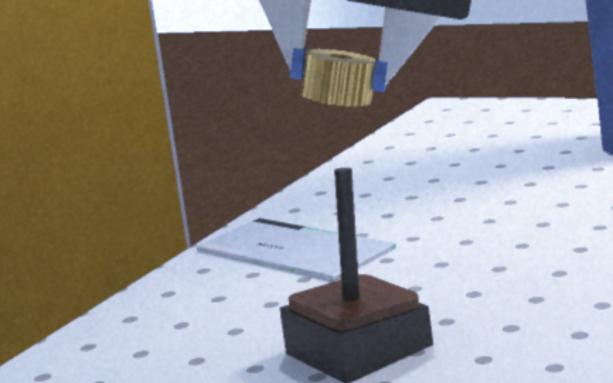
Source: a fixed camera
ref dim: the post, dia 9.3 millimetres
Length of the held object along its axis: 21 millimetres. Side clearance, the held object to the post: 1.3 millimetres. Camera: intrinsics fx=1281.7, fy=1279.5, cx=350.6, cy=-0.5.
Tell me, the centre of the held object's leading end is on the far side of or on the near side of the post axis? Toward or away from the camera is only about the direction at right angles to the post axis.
near side
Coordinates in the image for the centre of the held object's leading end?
(335, 98)
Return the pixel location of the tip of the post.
(343, 169)
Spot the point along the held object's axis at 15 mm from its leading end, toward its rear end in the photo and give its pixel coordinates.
(339, 68)
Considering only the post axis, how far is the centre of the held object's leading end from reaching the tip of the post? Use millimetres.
39.0 mm
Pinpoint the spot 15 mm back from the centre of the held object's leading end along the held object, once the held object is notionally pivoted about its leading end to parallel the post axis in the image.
(333, 68)
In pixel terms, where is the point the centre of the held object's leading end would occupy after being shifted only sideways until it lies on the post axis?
(338, 94)
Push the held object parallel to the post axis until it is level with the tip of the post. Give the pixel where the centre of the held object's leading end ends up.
(340, 174)
